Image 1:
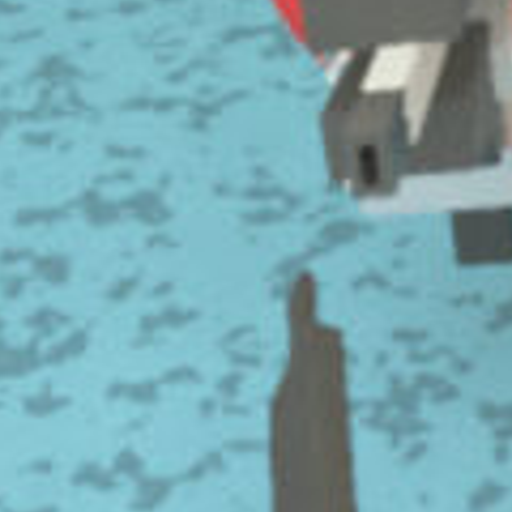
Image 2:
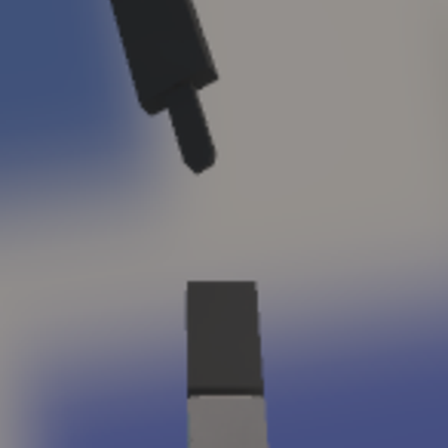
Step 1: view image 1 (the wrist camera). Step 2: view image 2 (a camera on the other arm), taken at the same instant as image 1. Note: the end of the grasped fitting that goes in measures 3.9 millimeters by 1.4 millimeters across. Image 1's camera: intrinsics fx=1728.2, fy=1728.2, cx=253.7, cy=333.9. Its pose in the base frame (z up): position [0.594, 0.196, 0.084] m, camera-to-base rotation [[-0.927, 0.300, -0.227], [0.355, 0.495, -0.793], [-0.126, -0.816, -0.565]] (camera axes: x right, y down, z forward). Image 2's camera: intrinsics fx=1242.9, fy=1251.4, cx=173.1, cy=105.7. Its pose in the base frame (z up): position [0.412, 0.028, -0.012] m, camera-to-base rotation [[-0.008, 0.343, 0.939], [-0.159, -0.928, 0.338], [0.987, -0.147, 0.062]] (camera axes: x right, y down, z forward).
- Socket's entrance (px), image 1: (369, 166)
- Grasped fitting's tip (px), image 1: (300, 278)
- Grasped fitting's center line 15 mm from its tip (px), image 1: (306, 387)
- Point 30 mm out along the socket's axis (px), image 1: (318, 296)
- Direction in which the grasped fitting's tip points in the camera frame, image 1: [-0.01, -0.63, 0.78]
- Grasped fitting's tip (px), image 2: (203, 168)
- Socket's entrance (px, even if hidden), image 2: (220, 296)
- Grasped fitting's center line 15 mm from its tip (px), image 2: (175, 78)
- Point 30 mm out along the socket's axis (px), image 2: (213, 112)
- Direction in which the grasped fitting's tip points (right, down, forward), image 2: [0.23, 0.73, -0.64]
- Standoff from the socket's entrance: 23.3 mm
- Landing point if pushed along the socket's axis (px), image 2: (207, 316)
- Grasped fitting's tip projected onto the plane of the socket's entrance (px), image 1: (341, 180)
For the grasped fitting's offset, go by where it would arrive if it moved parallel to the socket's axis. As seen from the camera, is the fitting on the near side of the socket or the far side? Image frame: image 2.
far
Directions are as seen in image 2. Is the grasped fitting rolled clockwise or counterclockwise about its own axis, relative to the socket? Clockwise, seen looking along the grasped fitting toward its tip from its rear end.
Clockwise
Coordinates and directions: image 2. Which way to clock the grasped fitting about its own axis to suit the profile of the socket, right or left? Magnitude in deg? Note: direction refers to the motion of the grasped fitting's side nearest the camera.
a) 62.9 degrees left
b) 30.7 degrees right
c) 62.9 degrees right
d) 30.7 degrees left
b
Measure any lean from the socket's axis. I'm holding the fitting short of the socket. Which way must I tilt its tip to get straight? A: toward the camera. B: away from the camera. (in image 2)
A
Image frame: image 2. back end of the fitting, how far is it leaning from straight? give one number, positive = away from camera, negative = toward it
-10.7°
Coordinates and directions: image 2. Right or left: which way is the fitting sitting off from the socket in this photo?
left
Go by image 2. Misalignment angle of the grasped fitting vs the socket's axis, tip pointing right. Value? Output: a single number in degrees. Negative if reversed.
12.6
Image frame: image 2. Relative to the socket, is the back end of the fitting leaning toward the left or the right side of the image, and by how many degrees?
Toward the left side, 12.6 degrees
